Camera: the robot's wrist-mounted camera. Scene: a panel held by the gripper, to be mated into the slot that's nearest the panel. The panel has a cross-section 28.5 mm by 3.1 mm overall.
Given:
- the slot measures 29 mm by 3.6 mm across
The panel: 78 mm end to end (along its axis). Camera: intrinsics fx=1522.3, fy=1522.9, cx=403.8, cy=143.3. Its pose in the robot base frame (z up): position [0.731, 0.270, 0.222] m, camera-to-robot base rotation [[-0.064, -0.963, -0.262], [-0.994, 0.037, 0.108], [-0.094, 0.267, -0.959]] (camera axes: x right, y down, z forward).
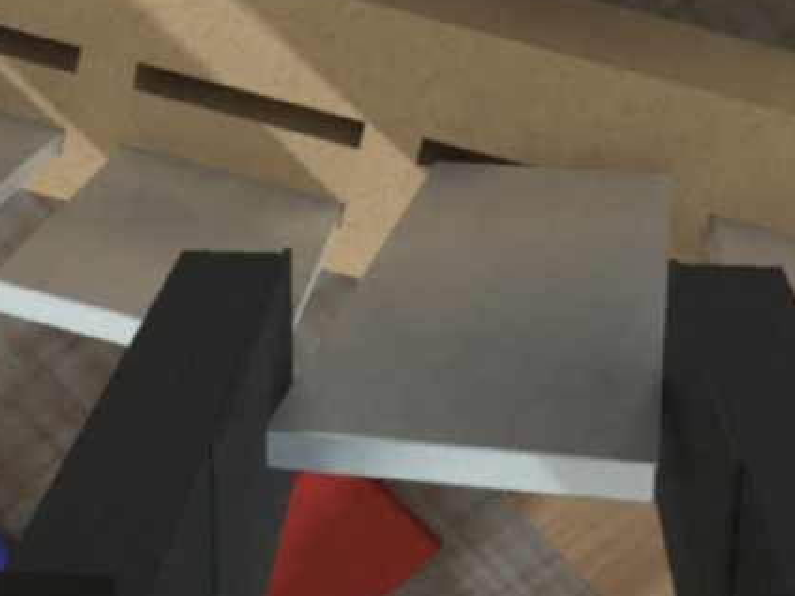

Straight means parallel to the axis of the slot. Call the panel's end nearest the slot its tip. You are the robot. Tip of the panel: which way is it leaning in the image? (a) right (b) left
a

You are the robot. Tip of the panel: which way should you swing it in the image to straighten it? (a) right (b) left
b

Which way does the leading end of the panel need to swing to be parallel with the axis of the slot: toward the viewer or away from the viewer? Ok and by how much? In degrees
1° toward

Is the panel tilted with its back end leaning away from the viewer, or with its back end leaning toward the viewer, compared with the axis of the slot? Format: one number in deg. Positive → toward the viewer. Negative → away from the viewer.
+1

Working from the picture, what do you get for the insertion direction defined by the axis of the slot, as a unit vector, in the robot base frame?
[0.00, 0.00, -1.00]

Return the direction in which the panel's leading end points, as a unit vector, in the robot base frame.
[-0.03, -0.09, -1.00]

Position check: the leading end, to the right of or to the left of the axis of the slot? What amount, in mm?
2.2 mm right

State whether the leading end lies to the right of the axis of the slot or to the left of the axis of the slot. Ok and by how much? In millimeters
2.2 mm right

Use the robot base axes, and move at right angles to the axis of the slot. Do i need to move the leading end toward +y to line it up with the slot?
yes

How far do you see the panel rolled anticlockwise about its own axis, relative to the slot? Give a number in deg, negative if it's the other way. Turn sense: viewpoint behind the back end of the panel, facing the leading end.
+13

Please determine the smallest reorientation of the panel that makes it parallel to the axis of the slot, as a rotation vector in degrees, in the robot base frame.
[5, -2, 0]

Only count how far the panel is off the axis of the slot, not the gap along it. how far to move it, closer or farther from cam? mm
farther, 0.6 mm

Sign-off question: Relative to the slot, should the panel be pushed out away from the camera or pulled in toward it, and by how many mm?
Out away from the camera, 0.6 mm

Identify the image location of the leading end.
[552, 180]

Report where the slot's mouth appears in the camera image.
[533, 181]

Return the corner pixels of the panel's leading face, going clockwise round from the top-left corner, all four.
[436, 160], [672, 174], [670, 200], [435, 185]

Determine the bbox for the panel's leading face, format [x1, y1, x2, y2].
[435, 160, 672, 200]

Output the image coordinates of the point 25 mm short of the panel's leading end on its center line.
[531, 242]

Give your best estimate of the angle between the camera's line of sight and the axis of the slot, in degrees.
17

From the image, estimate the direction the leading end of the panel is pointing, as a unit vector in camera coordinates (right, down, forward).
[0.18, -0.24, 0.95]

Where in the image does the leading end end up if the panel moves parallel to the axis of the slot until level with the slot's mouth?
[552, 176]
